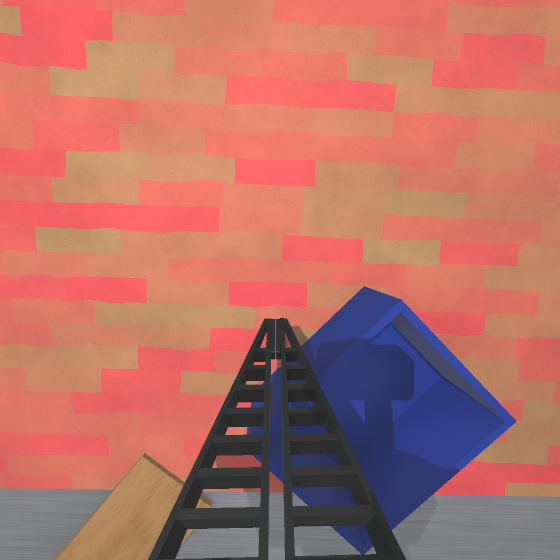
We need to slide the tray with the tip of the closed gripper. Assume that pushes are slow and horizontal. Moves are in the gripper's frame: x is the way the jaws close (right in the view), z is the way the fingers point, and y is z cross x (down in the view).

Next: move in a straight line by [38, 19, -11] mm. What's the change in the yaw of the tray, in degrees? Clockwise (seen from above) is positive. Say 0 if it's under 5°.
12
